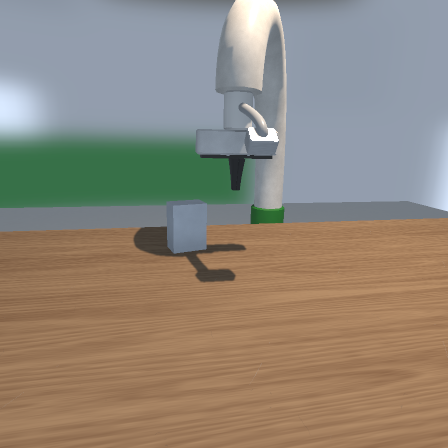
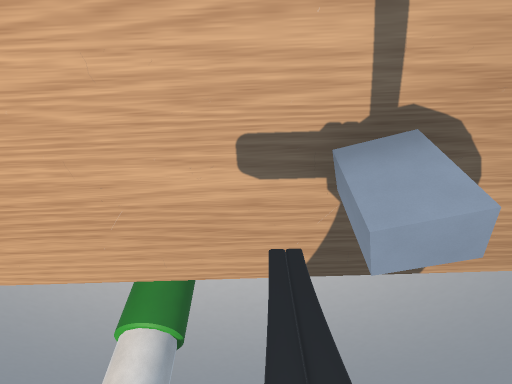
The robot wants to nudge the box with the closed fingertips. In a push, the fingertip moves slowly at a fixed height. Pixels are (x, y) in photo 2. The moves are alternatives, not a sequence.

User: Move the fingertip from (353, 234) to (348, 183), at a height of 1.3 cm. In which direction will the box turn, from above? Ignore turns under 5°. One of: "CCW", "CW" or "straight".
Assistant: CW

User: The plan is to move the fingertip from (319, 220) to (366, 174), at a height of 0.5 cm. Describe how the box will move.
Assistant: It slides, and turns clockwise by about 20° (seen from above).
